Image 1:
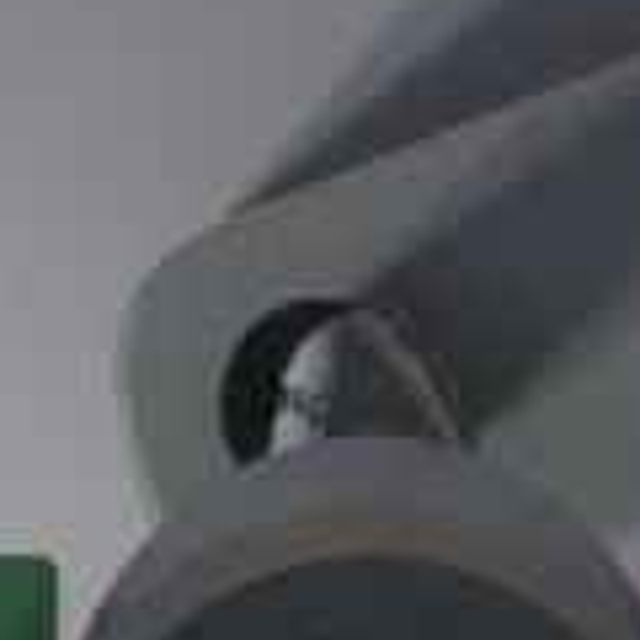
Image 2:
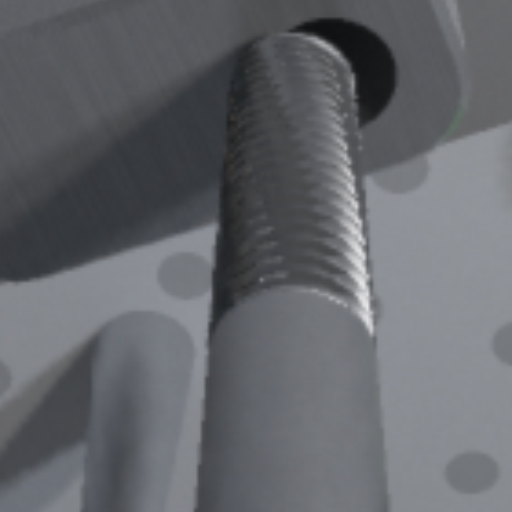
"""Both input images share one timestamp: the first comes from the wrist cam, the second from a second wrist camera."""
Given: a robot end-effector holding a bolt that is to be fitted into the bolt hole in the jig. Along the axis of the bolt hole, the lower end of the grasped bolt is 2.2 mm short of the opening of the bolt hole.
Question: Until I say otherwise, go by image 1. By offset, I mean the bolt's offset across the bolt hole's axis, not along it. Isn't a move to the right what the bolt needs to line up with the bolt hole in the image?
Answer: No
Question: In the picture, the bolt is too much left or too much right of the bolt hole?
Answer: Too much right
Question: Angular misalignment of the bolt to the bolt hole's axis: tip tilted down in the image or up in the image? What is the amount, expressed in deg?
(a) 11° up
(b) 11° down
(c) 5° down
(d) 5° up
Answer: d
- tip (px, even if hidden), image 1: [372, 404]
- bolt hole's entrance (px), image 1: [317, 403]
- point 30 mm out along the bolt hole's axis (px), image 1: [308, 448]
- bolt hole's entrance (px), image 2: [330, 76]
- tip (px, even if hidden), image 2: [292, 87]
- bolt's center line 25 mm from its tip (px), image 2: [292, 198]
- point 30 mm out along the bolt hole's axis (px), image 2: [336, 231]
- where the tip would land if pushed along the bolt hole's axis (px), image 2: [292, 77]
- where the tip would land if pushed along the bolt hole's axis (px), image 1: [372, 401]
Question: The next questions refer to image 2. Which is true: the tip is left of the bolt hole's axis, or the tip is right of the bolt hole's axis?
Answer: left
